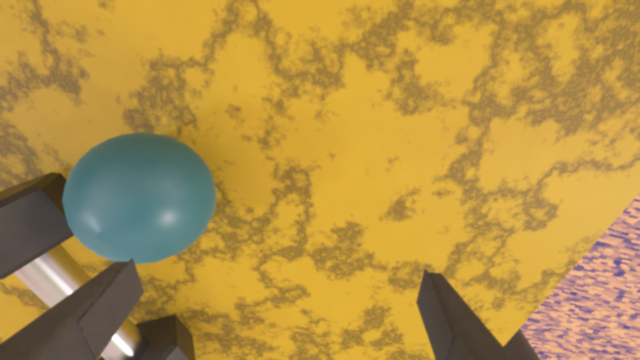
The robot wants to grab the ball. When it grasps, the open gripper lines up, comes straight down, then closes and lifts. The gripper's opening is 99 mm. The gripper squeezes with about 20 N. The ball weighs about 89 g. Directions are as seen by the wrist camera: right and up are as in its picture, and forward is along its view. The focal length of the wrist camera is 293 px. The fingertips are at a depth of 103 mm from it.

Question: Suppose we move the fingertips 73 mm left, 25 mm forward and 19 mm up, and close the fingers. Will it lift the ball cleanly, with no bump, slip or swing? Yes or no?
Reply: No

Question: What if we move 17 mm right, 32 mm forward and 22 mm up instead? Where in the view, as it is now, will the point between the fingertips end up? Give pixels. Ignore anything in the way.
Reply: [326, 209]
